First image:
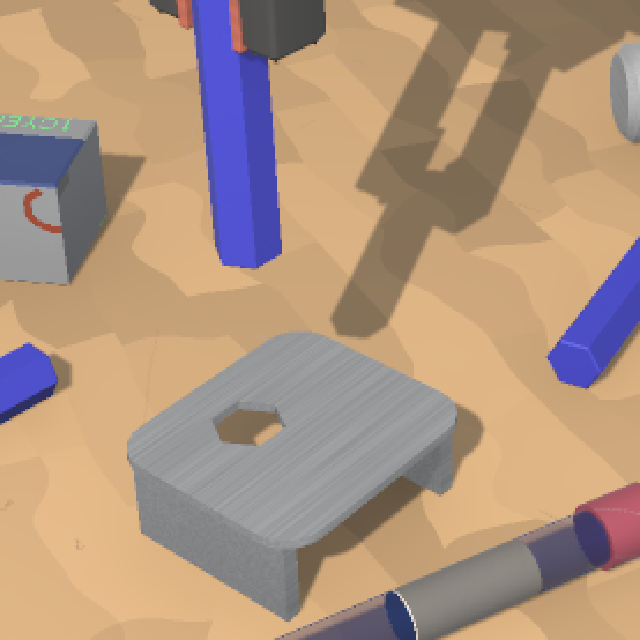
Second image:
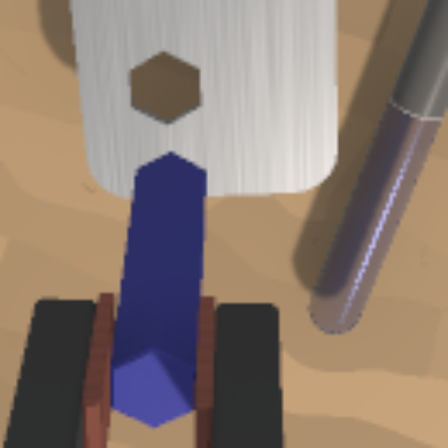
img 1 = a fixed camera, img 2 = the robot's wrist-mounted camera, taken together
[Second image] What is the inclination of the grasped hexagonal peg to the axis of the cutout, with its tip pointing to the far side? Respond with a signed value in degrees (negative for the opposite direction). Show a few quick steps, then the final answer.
Tip at (171, 186)
30 mm back along its center line: (161, 301)
If it were straight, that would be at (160, 297)
The difference has a component of 3.4 px to the far side
At about 7.02 px/mm, that's 3.4 / 7.02 = 0.5 mm
Its back end leans asin(0.5 / 30) = 1° that way, so its tip points to the near side
=> -1

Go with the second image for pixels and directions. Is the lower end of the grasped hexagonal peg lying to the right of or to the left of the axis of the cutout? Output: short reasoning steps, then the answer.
Tip at (171, 186), cutout at (165, 88)
Gap along the axis ≈ 35.3 mm
Pushed straight in, it lands at (180, 85)
Its miss has a component of 14.9 px right
Scale that way ≈ 6.28 px/mm
Offset = 14.9 / 6.28 = 2.4 mm
=> right
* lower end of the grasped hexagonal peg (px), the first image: (248, 251)
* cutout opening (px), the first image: (248, 423)
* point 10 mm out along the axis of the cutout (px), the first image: (245, 375)
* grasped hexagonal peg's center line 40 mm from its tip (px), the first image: (229, 25)
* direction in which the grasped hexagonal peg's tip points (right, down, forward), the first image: [0.04, 0.84, 0.55]
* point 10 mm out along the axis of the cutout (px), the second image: (162, 114)
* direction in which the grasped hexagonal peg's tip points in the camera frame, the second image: [0.01, -0.50, 0.87]
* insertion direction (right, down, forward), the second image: [0.01, -0.48, 0.87]
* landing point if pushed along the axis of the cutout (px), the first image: (260, 427)
